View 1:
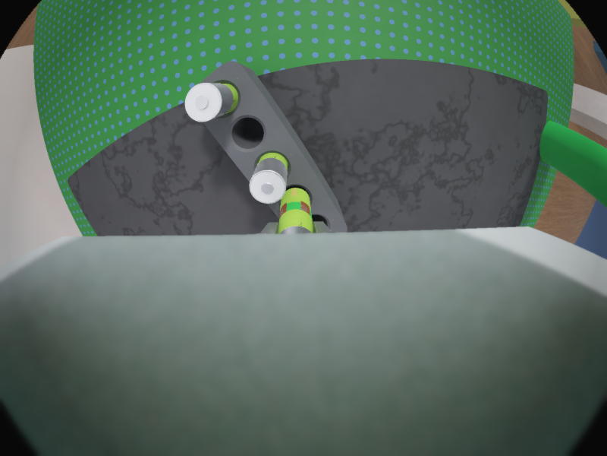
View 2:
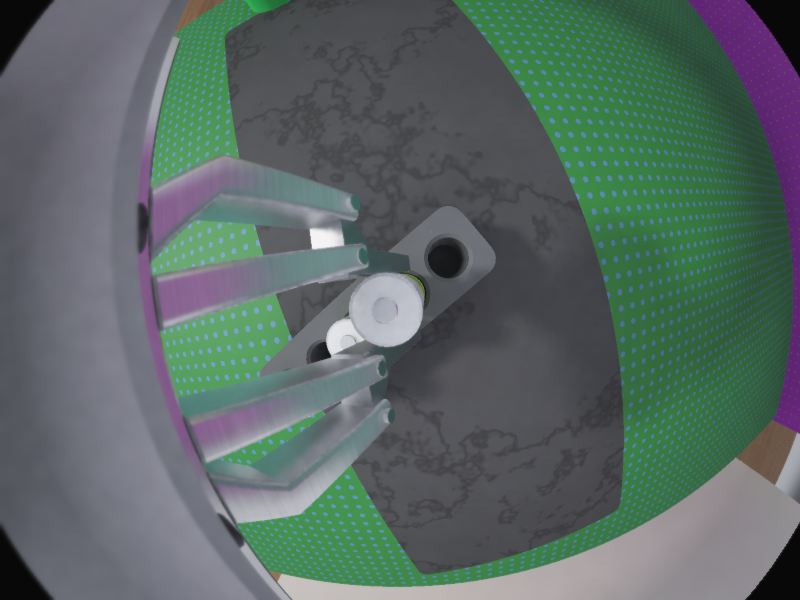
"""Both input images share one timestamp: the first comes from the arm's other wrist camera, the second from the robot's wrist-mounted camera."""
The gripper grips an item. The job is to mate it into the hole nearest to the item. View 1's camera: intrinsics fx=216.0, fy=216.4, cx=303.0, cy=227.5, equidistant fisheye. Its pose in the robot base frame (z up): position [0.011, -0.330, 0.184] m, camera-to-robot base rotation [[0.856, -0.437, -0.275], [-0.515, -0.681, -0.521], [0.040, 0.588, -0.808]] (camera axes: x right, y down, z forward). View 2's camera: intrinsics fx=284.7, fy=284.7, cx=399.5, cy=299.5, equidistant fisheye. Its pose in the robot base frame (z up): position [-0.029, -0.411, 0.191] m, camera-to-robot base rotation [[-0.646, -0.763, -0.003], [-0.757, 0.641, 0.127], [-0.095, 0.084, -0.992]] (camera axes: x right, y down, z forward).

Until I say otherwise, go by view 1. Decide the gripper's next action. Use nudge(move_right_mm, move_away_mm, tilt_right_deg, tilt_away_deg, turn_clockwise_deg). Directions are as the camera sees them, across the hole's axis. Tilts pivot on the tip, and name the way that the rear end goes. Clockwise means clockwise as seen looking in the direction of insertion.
nudge(-0.2, 0.3, 0, 0, 0)
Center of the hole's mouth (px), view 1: [295, 200]
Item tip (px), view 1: [295, 200]
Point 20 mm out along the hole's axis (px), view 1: [295, 214]
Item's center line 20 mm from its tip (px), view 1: [295, 215]
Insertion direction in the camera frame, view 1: [-0.04, -0.59, 0.81]
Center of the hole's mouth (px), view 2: [405, 294]
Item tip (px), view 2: [404, 294]
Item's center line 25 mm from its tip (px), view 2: [400, 297]
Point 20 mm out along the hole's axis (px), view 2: [402, 297]
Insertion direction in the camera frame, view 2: [0.09, -0.08, 0.99]
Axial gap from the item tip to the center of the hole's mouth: 1.2 mm
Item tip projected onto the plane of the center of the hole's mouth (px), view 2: [404, 293]
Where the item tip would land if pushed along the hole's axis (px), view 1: [295, 199]
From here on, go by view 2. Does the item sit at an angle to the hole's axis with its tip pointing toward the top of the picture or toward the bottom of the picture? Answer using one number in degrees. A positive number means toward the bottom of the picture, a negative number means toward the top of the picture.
-0.1
